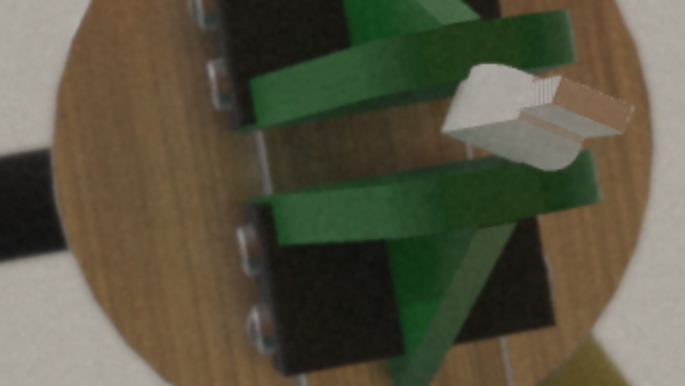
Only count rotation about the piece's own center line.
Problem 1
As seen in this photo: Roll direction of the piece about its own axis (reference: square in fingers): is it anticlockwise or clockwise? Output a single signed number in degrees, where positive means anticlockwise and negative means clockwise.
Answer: -32
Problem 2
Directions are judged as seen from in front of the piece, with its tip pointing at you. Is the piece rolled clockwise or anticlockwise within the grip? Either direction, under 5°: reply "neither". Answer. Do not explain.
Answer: clockwise
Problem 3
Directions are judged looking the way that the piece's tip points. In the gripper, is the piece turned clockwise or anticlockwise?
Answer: anticlockwise
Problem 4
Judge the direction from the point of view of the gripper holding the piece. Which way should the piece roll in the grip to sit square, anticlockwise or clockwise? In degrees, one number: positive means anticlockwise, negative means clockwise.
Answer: -32
